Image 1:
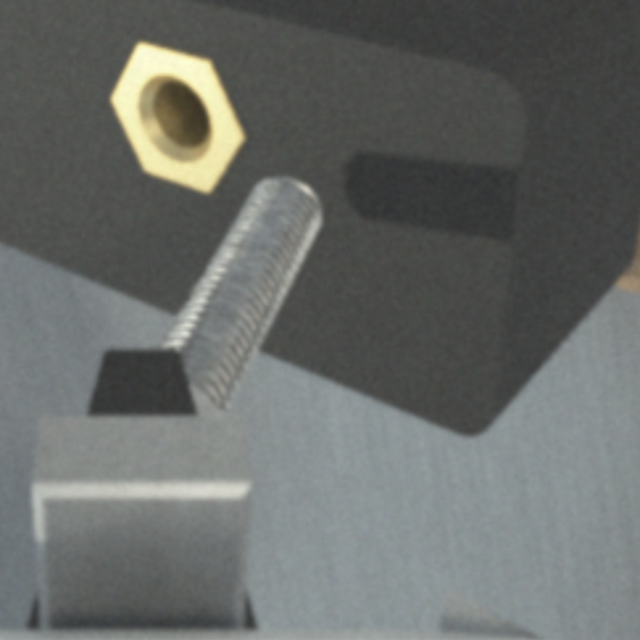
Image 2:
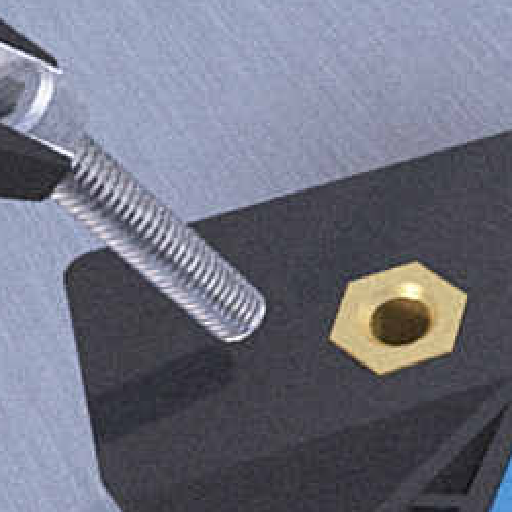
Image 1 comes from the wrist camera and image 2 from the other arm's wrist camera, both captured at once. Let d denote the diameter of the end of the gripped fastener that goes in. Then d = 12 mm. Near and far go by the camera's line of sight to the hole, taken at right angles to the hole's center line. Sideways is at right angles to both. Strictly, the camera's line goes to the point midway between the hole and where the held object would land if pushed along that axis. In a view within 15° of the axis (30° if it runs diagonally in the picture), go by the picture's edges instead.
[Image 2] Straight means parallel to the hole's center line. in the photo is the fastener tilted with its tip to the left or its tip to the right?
right
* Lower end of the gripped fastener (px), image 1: [286, 208]
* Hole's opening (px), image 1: [174, 118]
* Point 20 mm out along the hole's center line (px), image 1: [97, 163]
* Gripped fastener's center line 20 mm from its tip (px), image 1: [248, 278]
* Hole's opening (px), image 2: [398, 315]
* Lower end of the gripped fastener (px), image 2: [240, 316]
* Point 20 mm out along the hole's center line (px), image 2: [377, 250]
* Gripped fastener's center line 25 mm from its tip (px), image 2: [158, 244]
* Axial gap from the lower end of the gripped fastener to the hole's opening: 8.4 mm
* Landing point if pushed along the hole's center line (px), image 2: [252, 342]
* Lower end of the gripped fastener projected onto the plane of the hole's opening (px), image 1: [315, 187]
